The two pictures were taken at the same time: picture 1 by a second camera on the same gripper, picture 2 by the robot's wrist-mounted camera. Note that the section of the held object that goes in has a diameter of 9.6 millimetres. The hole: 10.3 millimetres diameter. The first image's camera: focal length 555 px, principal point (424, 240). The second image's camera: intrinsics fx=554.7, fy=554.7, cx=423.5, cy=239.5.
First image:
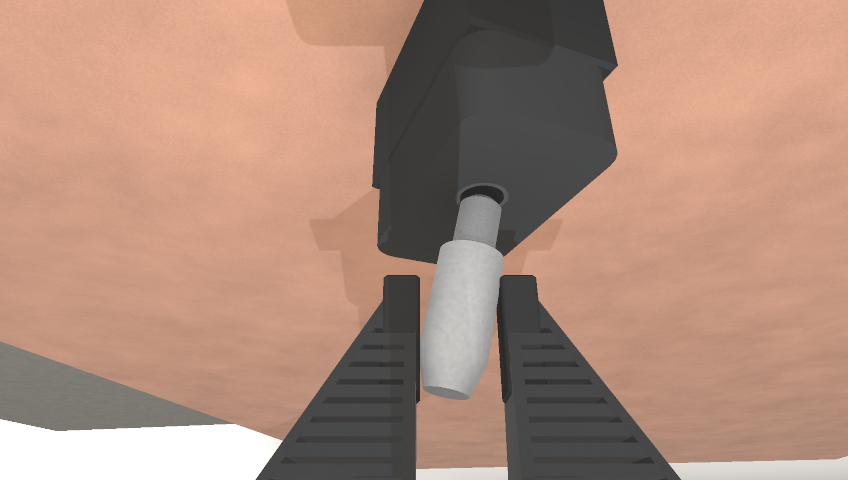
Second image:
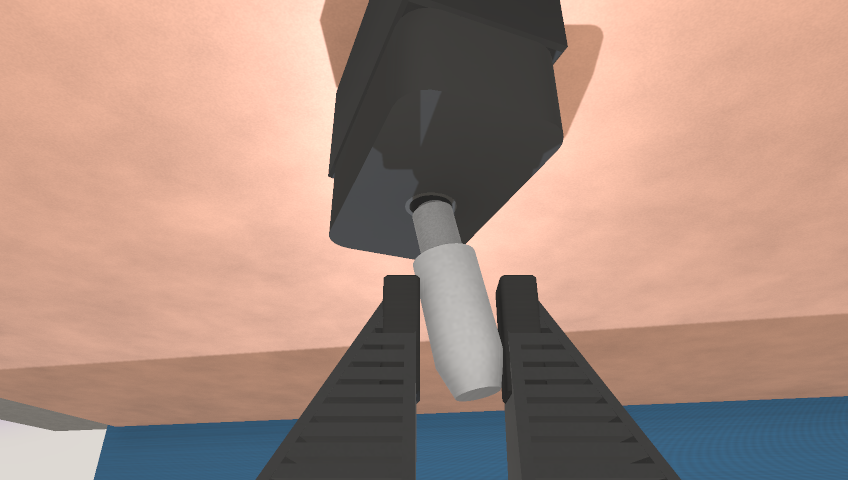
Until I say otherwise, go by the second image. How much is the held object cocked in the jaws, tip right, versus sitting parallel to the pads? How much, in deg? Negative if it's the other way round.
-12
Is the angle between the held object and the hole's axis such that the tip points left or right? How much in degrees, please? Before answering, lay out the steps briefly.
Tip at (431, 208)
30 mm back along its center line: (460, 325)
If it were straight, that would be at (431, 329)
The difference has a component of 29.1 px right
At about 4.75 px/mm, that's 29.1 / 4.75 = 6.1 mm
Its back end leans asin(6.1 / 30) = 12° that way, so its tip points left
So: left, 12°
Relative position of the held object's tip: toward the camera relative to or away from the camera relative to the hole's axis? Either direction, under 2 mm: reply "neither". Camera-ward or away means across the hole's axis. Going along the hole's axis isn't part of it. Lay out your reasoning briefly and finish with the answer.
The second image: tip at (431, 208), hole at (430, 206)
The first image: tip at (481, 202), hole at (481, 197)
Let g be the gap along the axis, d the offset away from the second image's camera, and s the offset to the right in the second image
s ≈ 0.0 mm
In the second image it looks 0.3 mm out along the axis: 0.85 g + 0.52 d = 0.3
In the first image it looks 1.1 mm out along the axis: 0.84 g - 0.53 d - 0.06 s = 1.1
Solving: g = 0.8 mm, d = -0.8 mm
So: neither
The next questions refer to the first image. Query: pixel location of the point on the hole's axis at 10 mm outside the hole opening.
(484, 235)
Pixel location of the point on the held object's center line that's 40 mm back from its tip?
(450, 370)
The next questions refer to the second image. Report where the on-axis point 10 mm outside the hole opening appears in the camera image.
(431, 243)
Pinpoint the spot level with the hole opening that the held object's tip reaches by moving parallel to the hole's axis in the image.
(431, 205)
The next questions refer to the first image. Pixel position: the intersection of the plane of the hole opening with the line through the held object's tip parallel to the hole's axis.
(481, 199)
